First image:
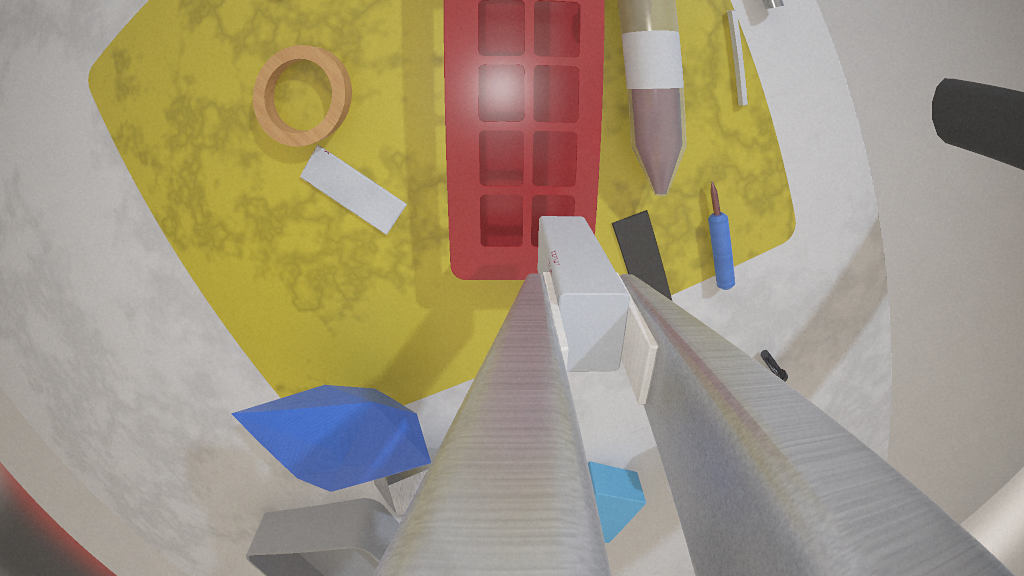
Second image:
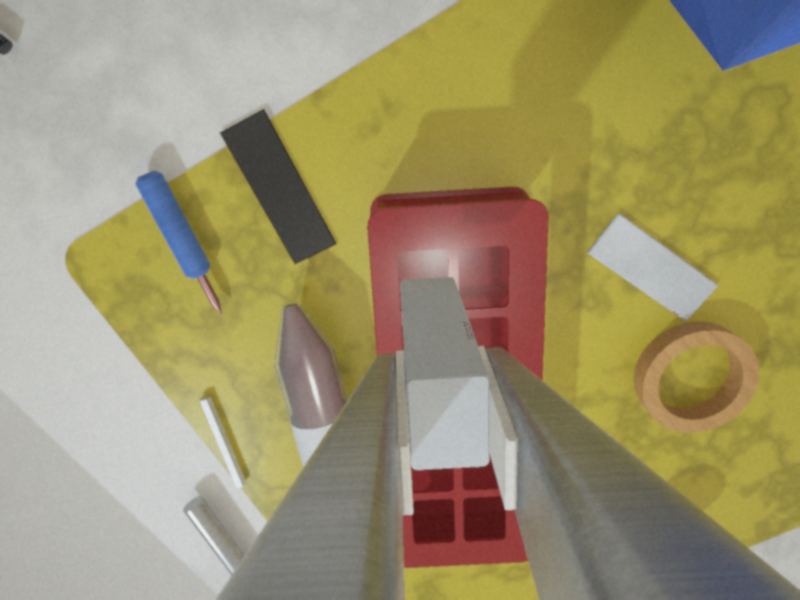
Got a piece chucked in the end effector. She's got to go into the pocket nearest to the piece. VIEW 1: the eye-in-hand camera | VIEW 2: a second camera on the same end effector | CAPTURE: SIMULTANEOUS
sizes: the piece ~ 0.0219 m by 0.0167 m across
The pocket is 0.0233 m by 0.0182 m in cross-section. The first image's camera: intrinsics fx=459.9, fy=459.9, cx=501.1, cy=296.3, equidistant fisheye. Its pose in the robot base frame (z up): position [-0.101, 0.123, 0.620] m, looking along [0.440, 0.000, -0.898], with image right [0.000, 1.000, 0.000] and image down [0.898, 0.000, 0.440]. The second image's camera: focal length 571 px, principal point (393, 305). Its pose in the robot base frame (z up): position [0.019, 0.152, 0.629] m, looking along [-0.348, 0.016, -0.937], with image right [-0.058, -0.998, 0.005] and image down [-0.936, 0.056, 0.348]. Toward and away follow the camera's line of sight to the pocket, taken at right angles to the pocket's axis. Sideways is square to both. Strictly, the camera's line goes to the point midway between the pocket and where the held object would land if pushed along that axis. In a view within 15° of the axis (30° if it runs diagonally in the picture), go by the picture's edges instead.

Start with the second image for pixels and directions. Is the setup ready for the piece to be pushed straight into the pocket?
Yes. It's lined up and straight, so guide it straight in.
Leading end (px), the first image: (561, 244)
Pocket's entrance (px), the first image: (552, 221)
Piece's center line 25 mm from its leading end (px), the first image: (570, 271)
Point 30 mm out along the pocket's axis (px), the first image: (561, 245)
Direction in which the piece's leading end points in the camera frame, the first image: [0.00, -0.44, 0.90]
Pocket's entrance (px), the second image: (423, 281)
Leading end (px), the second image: (428, 311)
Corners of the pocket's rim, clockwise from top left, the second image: (396, 251), (447, 248), (449, 310), (400, 313)
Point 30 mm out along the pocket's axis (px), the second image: (428, 311)
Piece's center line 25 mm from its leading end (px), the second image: (434, 344)
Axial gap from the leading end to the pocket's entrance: 29.6 mm
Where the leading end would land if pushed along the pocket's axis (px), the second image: (423, 281)
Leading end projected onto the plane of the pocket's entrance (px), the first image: (552, 221)
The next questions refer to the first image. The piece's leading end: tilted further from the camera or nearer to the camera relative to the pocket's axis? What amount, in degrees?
0 degrees
